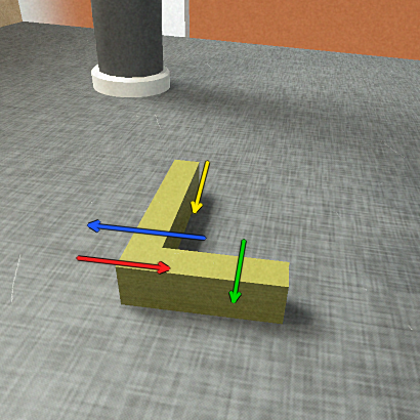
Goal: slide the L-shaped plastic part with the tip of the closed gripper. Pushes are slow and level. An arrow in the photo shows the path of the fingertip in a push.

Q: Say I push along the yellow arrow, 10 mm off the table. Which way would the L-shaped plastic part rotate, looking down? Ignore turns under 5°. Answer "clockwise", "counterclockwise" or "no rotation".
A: no rotation
